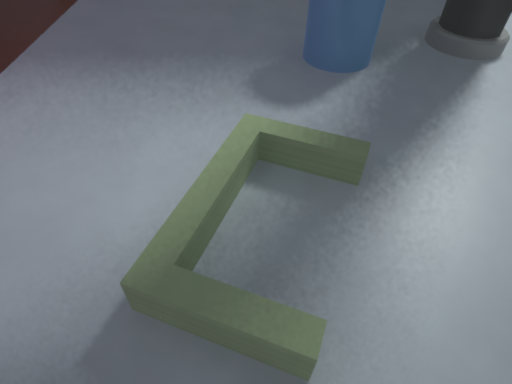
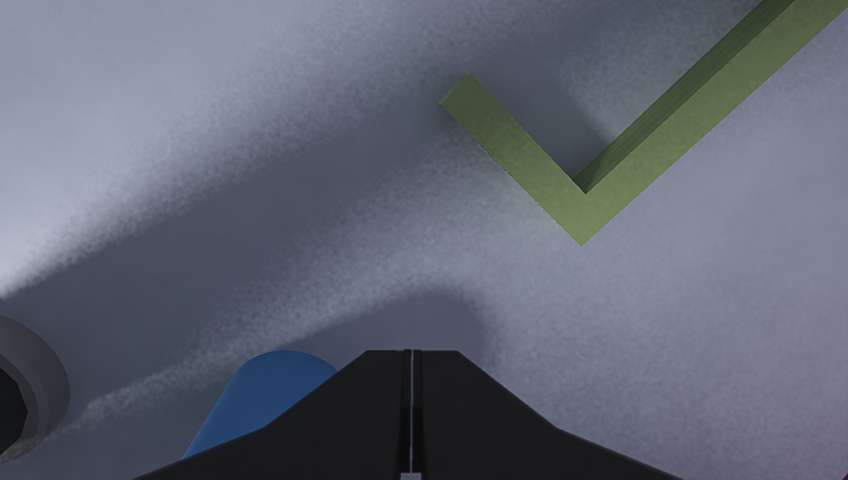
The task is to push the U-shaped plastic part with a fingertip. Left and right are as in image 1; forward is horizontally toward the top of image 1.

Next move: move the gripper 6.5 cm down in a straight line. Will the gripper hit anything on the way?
No.
